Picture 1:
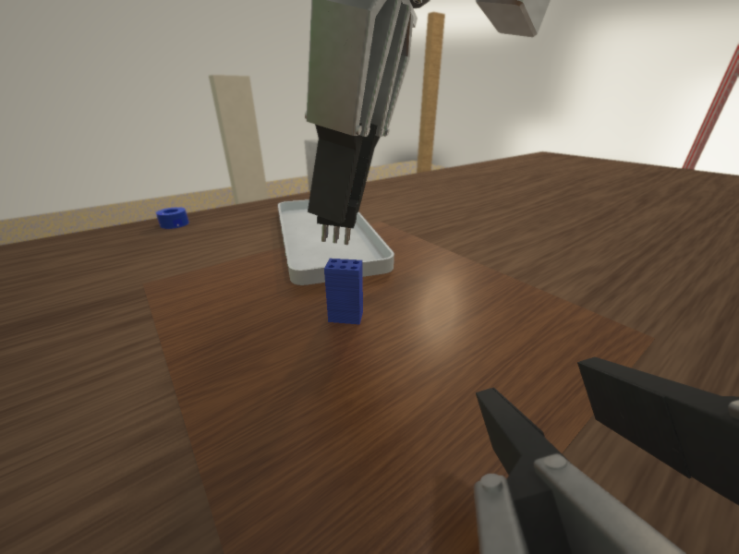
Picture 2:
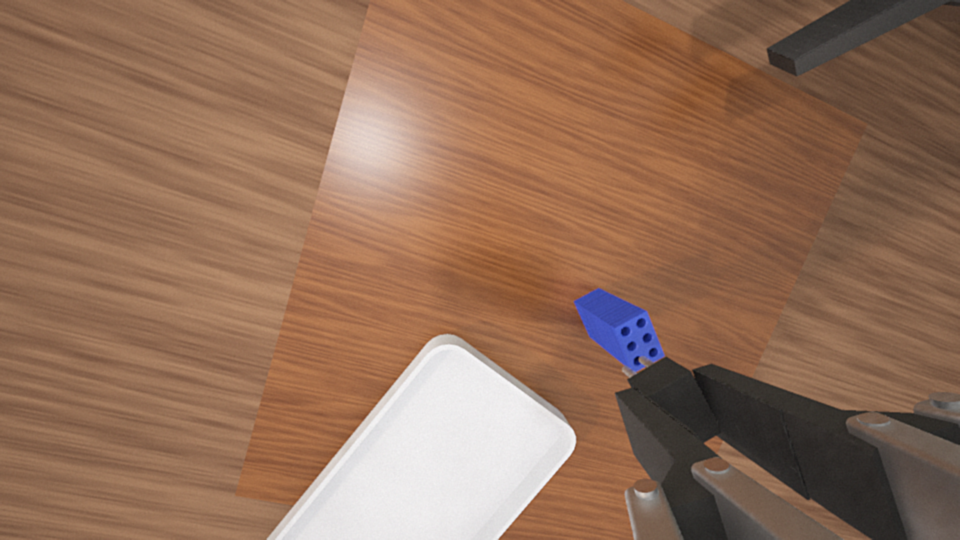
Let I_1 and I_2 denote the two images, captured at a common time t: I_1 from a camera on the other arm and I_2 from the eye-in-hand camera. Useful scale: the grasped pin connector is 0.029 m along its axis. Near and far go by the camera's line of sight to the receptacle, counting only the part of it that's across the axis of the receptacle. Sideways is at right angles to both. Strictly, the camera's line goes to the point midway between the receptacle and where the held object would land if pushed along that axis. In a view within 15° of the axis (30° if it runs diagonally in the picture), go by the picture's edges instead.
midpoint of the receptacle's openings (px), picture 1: (343, 264)
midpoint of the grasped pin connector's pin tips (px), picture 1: (335, 240)
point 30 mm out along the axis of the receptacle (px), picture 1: (341, 223)
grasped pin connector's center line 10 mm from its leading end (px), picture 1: (336, 227)
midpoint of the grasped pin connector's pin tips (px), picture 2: (642, 380)
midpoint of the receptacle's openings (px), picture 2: (640, 342)
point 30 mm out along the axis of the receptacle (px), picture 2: (687, 373)
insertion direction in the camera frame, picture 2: [-0.14, -0.17, 0.98]
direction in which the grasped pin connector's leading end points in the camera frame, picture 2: [-0.05, -0.10, 0.99]
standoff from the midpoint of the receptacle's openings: 13 mm
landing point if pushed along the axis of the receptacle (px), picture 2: (625, 366)
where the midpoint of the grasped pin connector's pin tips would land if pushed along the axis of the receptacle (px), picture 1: (336, 257)

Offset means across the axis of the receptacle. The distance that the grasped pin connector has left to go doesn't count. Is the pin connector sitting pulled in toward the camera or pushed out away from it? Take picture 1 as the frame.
Pushed out away from the camera, 12 mm.

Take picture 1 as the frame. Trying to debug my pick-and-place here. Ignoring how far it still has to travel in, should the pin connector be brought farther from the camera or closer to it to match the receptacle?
Closer

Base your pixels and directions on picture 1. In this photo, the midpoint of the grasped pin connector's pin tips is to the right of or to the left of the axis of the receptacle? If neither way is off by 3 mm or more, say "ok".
left

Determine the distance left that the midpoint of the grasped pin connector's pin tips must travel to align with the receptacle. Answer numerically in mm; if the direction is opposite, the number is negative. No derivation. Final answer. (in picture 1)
-5

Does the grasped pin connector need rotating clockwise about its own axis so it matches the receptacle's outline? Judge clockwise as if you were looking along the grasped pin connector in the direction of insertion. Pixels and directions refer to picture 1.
yes

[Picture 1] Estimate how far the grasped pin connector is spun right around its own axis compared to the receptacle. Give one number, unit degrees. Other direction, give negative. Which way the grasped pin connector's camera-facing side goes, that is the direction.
3

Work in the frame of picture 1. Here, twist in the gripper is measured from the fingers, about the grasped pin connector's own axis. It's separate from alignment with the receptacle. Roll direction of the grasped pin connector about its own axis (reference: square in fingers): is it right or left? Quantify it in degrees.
right, 13°

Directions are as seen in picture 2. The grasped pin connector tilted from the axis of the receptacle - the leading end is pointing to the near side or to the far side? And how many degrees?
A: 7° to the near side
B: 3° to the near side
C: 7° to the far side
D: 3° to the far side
C

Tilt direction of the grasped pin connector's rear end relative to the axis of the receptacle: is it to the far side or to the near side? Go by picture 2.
near side
